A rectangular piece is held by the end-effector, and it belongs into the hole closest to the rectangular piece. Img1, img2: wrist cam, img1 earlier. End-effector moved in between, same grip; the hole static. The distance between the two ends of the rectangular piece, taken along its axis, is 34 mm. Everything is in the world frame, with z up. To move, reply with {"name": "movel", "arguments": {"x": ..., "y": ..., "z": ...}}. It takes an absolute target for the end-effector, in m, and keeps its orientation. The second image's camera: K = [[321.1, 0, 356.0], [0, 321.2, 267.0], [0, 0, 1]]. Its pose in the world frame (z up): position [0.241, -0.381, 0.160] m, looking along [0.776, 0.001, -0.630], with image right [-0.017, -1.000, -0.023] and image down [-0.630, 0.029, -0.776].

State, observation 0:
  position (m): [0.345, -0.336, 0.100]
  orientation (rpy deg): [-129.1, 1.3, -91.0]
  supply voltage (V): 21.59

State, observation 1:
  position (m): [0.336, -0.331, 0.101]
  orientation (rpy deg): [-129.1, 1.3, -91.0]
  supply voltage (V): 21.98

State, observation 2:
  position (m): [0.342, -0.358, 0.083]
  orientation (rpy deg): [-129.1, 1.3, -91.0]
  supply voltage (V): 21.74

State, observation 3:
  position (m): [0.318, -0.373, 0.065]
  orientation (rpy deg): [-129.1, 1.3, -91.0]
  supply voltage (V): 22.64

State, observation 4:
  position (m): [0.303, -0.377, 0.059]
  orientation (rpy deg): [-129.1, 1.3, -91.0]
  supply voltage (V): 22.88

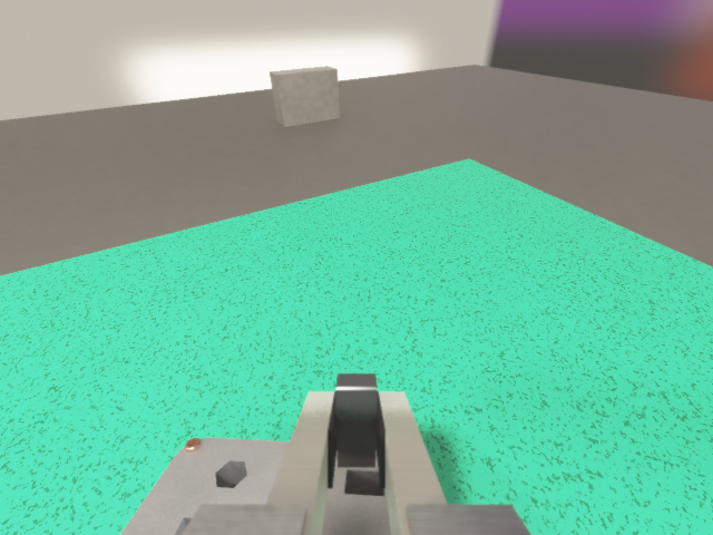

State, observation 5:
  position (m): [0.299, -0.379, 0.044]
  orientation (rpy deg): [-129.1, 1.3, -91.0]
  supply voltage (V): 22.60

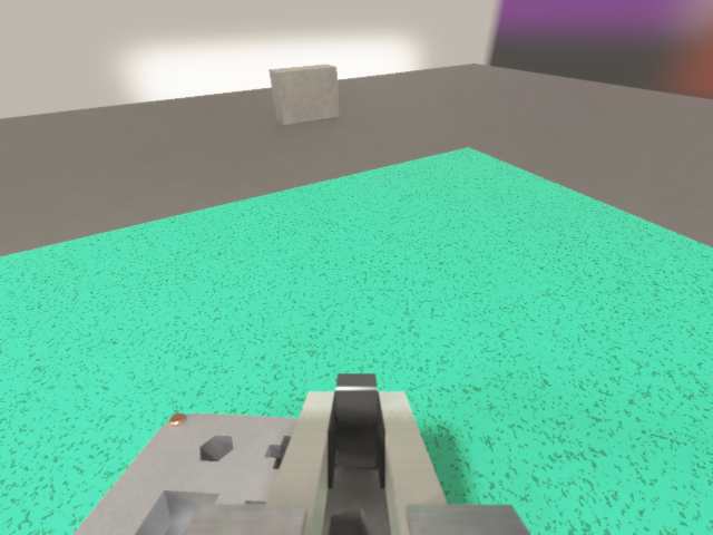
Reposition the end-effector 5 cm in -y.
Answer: {"name": "movel", "arguments": {"x": 0.299, "y": -0.429, "z": 0.044}}

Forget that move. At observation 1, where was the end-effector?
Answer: [0.336, -0.331, 0.101]

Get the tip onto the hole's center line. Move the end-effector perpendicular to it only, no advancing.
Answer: {"name": "movel", "arguments": {"x": 0.301, "y": -0.379, "z": 0.043}}
